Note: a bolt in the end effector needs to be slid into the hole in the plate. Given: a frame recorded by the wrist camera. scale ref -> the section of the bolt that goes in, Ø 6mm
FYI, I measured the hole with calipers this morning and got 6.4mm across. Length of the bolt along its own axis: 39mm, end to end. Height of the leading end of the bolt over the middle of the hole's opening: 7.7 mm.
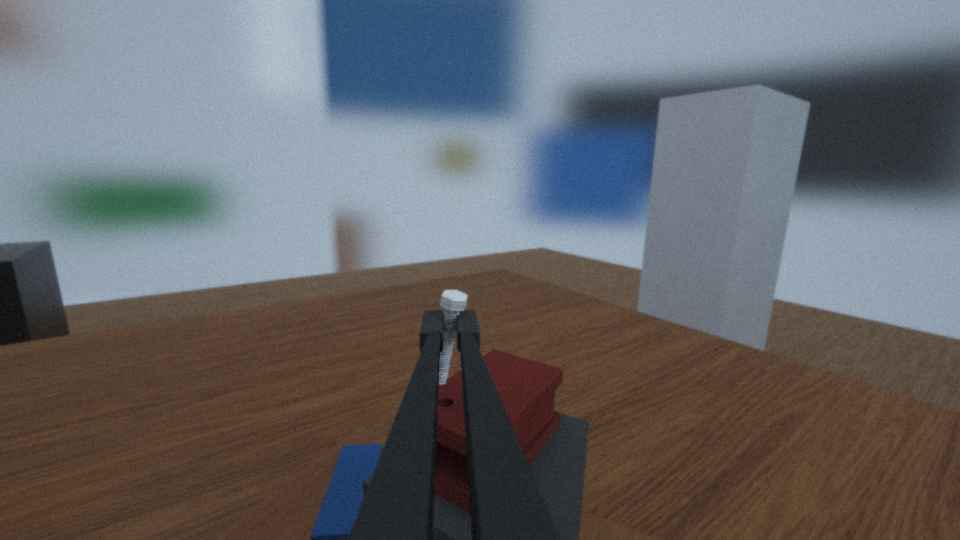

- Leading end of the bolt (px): (439, 380)
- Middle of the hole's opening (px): (445, 402)
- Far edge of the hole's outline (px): (445, 398)
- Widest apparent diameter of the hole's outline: 16 px
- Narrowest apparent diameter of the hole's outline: 9 px
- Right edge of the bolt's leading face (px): (446, 381)
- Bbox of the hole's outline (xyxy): [437, 398, 453, 406]
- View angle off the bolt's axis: 57°
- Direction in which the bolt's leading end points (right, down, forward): [-0.19, 0.94, 0.28]
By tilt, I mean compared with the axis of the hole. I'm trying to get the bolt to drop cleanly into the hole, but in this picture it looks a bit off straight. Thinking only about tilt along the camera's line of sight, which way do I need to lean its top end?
Away from the camera
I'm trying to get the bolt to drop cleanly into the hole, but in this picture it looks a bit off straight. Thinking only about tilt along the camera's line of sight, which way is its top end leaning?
Toward the camera
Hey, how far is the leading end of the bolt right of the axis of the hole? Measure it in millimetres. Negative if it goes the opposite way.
-2.6
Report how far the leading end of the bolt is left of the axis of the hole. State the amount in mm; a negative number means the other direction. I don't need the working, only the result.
2.6
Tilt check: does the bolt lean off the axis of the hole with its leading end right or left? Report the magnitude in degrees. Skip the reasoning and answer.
Left, 9°
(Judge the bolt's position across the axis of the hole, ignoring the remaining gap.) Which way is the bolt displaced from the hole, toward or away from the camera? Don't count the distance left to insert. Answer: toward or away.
away
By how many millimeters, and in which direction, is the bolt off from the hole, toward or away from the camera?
3.8 mm away from the camera
